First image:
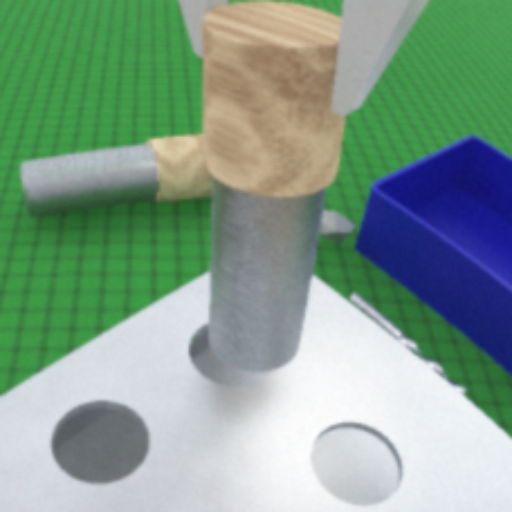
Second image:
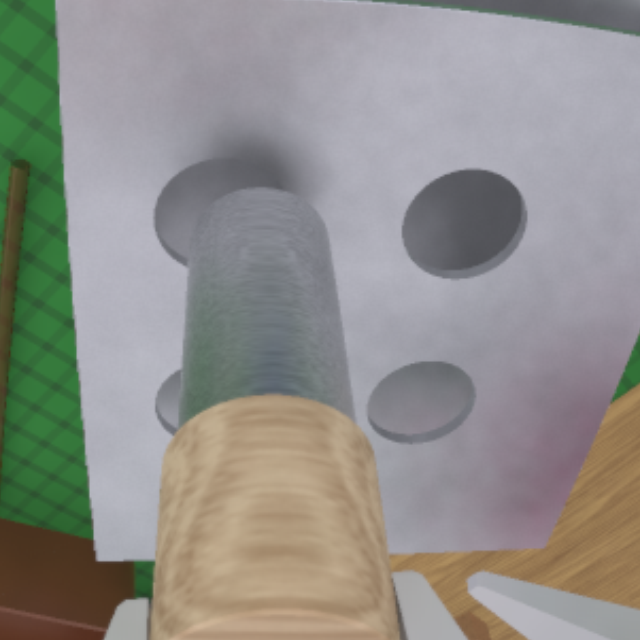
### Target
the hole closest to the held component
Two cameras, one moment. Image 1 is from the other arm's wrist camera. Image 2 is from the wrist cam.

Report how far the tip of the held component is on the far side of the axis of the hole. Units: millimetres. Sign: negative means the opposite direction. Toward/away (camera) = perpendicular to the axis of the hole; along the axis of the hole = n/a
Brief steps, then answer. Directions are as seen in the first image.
The first image: leading end at [253, 341], hole at [233, 351]
The second image: leading end at [259, 243], hole at [222, 218]
Let g be the gap along the axis, d the offset away from the first image's camera, and s the offset to the right in the first image
s ≈ 6.3 mm
In the first image it looks 4.4 mm out along the axis: 0.65 g + 0.76 d - 0.02 s = 4.4
In the second image it looks 6.3 mm out along the axis: 0.52 g - 0.74 d - 0.42 s = 6.3
Solving: g = 11.6 mm, d = -4.0 mm
Final answer: -4.0
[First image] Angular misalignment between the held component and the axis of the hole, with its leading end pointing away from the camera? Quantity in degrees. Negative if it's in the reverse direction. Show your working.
If it were straight, the held component would be seen about 42° from end-on
It's seen about 44° from end-on
Its rear end leans 44 - 42 = 2° away from the camera, so its leading end points towards the camera
Final answer: -2
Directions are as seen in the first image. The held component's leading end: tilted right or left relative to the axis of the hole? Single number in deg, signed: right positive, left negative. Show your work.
Leading end at [253, 341]
50 mm back along its center line: [265, 219]
If it were straight, that would be at [275, 224]
The difference has a component of 10.0 px left
At about 3.61 px/mm, that's 10.0 / 3.61 = 2.8 mm
Its rear end leans asin(2.8 / 50) = 3° that way, so its leading end points right
Final answer: +3
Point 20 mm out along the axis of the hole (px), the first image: [239, 312]
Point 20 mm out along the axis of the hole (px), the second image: [227, 266]
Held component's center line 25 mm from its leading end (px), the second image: [262, 310]
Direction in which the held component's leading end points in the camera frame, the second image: [-0.01, -0.73, 0.68]
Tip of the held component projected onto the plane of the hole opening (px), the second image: [255, 216]
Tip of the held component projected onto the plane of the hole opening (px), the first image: [249, 363]
